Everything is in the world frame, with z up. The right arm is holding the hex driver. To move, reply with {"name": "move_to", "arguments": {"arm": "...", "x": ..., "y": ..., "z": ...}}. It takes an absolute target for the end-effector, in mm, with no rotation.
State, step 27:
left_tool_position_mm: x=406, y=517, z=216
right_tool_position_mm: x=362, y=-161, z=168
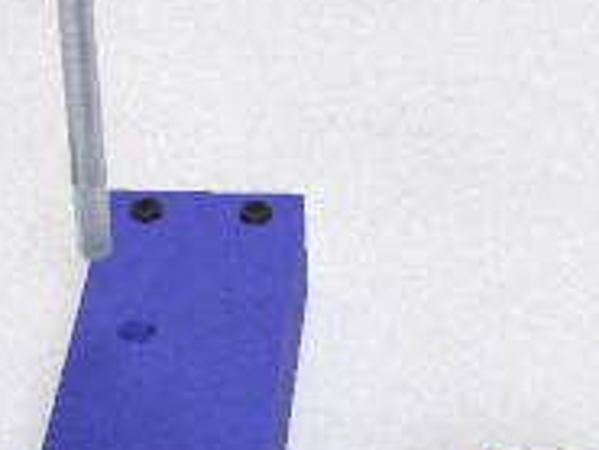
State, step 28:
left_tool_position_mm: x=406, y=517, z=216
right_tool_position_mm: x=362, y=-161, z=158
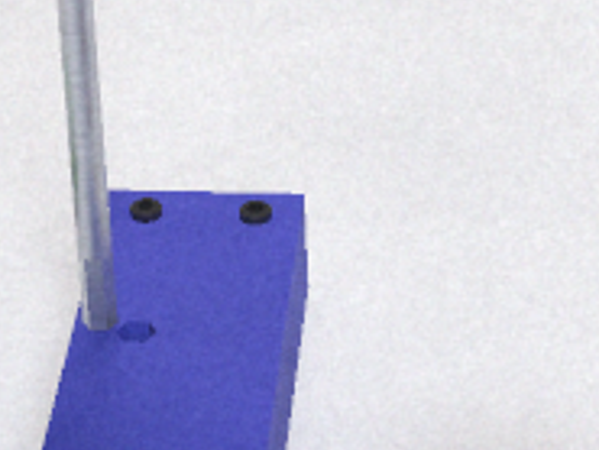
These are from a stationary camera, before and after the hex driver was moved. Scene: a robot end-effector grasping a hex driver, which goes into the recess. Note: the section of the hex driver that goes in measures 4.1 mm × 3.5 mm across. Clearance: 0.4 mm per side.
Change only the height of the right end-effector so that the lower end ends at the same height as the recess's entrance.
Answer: {"name": "move_to", "arguments": {"arm": "right", "x": 362, "y": -161, "z": 157}}
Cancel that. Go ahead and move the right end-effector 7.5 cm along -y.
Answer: {"name": "move_to", "arguments": {"arm": "right", "x": 362, "y": -236, "z": 158}}
